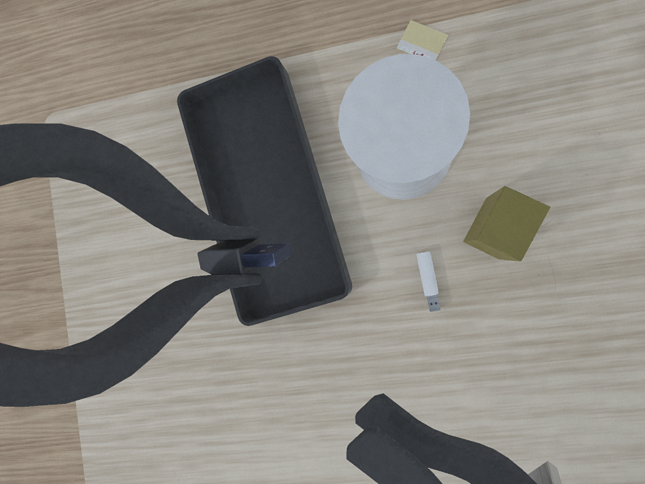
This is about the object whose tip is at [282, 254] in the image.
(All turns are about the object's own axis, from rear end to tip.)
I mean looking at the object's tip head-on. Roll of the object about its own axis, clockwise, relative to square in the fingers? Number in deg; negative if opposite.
-16
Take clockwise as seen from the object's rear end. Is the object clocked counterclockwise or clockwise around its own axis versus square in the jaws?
Clockwise
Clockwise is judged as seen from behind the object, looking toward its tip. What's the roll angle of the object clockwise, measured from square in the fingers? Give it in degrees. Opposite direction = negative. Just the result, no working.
16
